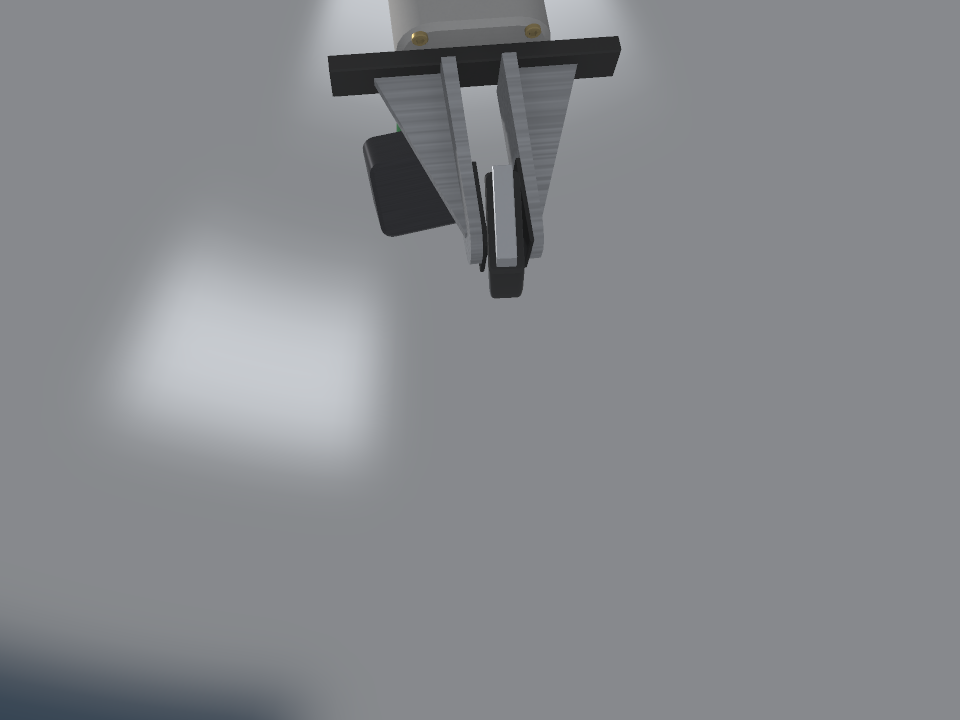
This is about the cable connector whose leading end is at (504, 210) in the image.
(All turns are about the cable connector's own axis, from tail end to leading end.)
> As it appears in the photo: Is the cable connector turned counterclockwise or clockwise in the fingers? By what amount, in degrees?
clockwise, 5°
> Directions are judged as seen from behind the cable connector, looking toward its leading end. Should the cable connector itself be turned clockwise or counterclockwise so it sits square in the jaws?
clockwise
